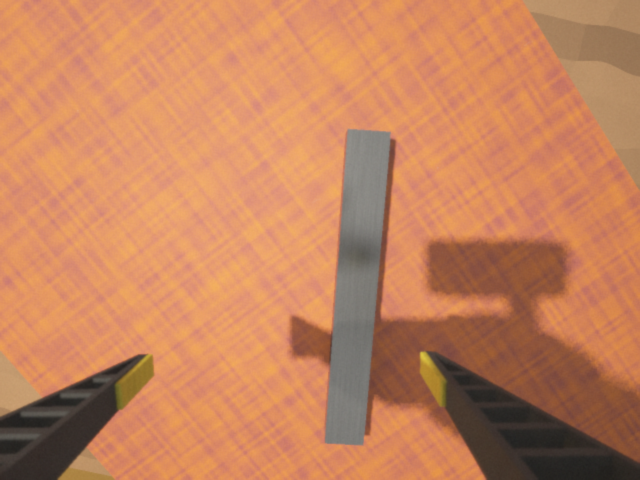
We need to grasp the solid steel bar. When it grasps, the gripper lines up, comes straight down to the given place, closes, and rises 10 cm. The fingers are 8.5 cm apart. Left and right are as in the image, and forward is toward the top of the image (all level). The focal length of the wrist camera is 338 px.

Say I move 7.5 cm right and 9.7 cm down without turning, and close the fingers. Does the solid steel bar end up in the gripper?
No.

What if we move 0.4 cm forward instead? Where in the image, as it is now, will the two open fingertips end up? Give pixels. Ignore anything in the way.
(153, 351) and (420, 348)
